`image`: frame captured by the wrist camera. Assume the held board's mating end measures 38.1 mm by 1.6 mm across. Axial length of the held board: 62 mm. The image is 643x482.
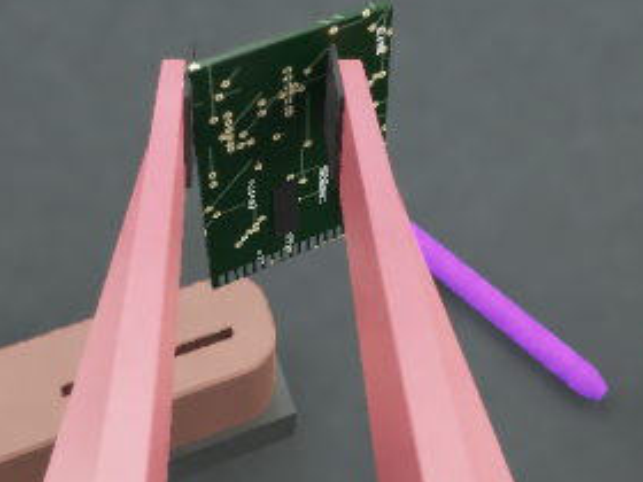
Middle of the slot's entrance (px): (149, 360)
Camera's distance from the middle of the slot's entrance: 22.9 cm
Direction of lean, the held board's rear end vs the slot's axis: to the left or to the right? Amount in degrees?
Left, 1.1 deg
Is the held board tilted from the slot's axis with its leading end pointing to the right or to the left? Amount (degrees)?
Right, 1.1 deg
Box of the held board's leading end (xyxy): [210, 214, 380, 290]
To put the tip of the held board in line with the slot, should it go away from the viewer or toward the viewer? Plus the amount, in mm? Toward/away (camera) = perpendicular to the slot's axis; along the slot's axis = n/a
Toward, 6.6 mm
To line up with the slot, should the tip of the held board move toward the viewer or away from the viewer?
Toward
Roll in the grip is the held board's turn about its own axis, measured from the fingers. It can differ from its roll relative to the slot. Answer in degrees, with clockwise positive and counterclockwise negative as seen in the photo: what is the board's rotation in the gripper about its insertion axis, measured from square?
-22.6°
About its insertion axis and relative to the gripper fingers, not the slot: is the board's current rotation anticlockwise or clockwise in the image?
anticlockwise
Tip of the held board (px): (297, 251)
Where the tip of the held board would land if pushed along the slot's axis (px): (294, 315)
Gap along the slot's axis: 29.0 mm
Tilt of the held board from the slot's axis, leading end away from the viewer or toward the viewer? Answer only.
Toward
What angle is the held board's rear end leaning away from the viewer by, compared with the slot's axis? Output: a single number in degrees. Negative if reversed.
6.4
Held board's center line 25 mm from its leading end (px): (295, 173)
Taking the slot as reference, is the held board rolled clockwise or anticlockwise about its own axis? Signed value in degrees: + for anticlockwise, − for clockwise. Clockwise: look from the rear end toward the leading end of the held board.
4.6
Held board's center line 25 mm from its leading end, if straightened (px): (300, 185)
